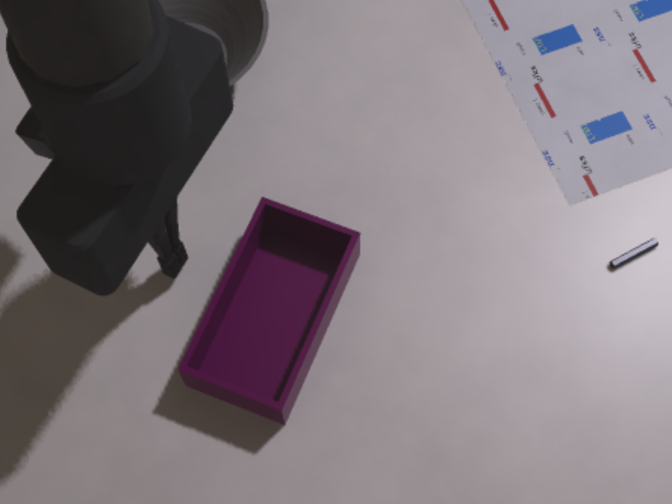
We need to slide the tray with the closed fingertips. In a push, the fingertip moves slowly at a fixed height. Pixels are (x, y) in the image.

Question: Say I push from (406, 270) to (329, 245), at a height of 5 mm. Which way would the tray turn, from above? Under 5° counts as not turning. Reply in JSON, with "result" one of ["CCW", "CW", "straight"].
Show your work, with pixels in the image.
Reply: In the image, it goes mostly left.
The center of mass is at (273, 311). Projected to the push's height, it's at (274, 315).
The push's line passes above the center of mass.
Pushing left, above the center of mass, turns it counterclockwise.
Answer: {"result": "CCW"}
